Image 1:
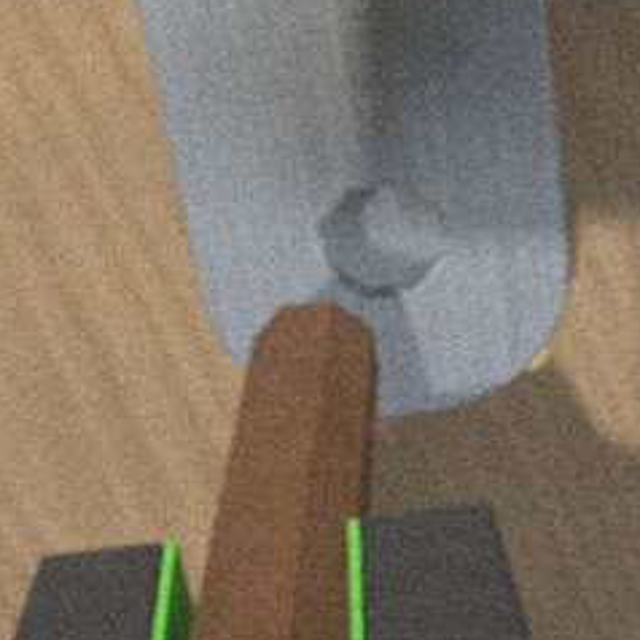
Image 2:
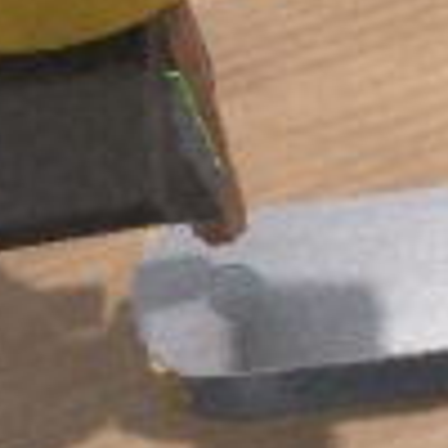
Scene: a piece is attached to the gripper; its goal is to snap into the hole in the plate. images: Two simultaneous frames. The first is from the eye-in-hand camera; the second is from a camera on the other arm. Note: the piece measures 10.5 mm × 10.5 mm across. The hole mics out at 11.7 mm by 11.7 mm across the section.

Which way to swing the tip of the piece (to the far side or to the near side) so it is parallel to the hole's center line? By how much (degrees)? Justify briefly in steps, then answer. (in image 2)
Tip at (220, 221)
50 mm back along its center line: (168, 59)
If it were straight, that would be at (183, 67)
The difference has a component of 11.4 px to the far side
At about 5.1 px/mm, that's 11.4 / 5.1 = 2.2 mm
Its back end leans asin(2.2 / 50) = 3° that way, so its tip points to the near side
So: far side, 3°
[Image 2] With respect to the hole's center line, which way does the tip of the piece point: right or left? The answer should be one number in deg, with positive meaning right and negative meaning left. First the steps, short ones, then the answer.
Tip at (220, 221)
50 mm back along its center line: (168, 59)
If it were straight, that would be at (183, 67)
The difference has a component of 13.4 px left
At about 6.41 px/mm, that's 13.4 / 6.41 = 2.1 mm
Its back end leans asin(2.1 / 50) = 2° that way, so its tip points right
So: +2
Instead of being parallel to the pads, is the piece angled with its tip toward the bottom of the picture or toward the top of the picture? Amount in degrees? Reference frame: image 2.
down, 4°
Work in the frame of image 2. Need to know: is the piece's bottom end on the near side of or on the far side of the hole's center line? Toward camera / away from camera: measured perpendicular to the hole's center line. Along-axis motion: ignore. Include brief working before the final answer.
Image 2: tip at (220, 221), hole at (233, 290)
Image 1: tip at (316, 353), hole at (382, 242)
Let g be the gap along the axis, d the offset away from image 2's camera, and s the offset to the right in image 2
s ≈ 0.6 mm
In image 2 it looks 13.7 mm out along the axis: 0.45 g + 0.9 d = 13.7
In image 1 it looks -5.7 mm across the axis (right is positive): -0.96 d - 0.28 s = -5.7
Solving: g = 18.9 mm, d = 5.8 mm
So: far side
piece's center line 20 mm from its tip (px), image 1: (294, 510)
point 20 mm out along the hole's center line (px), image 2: (222, 245)
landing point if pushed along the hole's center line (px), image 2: (230, 266)
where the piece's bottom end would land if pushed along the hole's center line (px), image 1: (325, 250)
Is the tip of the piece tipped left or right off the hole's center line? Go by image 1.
right
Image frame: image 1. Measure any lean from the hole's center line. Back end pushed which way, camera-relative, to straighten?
Toward the camera.
